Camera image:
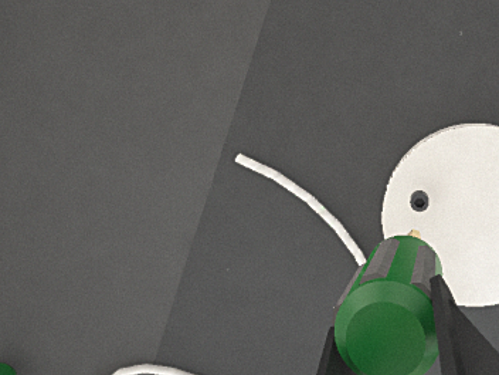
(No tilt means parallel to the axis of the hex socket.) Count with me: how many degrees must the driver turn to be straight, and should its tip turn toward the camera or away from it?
6 degrees, toward the camera.
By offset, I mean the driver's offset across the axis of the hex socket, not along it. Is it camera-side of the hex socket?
Yes.
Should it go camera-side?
No.
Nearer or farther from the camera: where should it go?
farther
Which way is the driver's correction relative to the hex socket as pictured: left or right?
Right
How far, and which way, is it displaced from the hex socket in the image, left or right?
3 mm left
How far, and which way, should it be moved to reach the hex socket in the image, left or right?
3 mm right
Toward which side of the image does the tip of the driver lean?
Right
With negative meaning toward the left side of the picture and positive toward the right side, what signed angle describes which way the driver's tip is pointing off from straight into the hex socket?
+4°
